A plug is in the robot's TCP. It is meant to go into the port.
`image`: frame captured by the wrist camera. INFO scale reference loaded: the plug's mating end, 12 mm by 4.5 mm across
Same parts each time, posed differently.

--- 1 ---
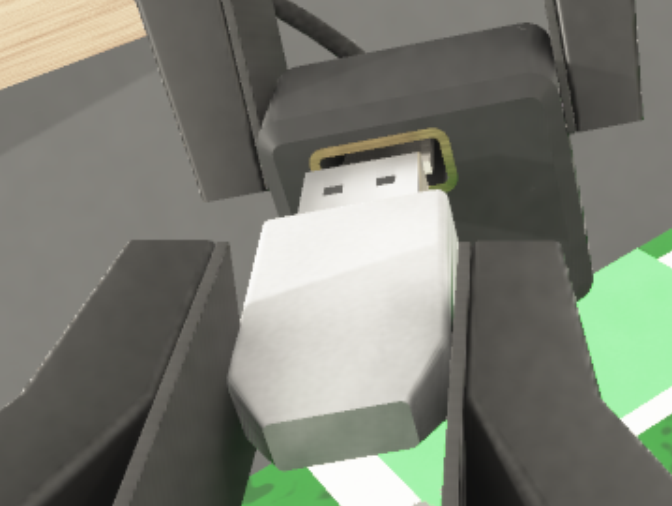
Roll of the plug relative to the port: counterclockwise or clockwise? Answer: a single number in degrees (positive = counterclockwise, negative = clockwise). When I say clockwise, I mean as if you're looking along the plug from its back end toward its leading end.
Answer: -0.9
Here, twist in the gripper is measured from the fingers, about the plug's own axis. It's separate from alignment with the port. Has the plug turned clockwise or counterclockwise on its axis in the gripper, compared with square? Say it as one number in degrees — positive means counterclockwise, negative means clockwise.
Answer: +10.3
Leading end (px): (367, 181)
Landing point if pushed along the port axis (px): (369, 169)
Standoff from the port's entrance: 2.9 mm

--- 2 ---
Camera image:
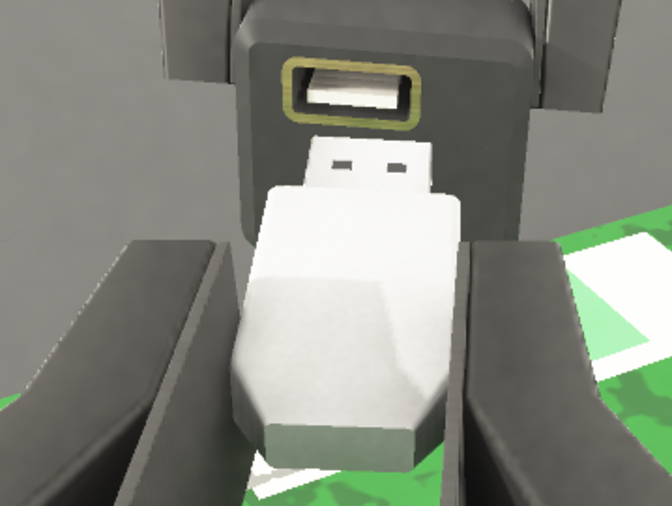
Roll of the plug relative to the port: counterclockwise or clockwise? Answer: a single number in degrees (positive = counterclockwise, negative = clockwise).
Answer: +0.4
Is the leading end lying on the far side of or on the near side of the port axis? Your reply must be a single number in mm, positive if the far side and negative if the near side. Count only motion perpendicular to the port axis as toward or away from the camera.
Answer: +1.2
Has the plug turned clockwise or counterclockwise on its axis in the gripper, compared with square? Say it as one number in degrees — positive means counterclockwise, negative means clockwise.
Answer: -4.1
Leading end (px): (372, 158)
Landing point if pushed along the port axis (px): (381, 113)
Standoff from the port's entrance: 11.8 mm
